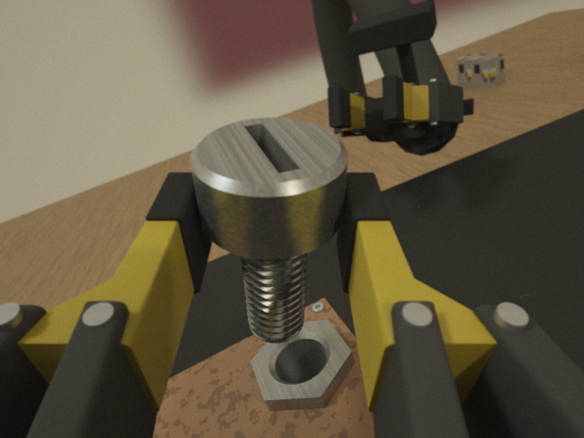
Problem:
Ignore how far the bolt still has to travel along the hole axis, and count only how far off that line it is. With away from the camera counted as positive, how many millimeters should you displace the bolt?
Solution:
5 mm
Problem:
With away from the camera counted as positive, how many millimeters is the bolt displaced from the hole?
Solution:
-5 mm
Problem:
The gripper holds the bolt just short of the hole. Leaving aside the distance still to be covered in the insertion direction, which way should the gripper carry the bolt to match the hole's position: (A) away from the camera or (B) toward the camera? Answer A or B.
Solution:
A
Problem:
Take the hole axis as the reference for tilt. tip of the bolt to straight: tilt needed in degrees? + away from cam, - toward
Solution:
-15°
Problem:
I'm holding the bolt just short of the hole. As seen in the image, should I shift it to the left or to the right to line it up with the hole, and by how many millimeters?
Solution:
To the right, 2 mm
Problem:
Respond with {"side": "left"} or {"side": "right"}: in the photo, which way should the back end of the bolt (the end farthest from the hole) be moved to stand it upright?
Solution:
{"side": "left"}
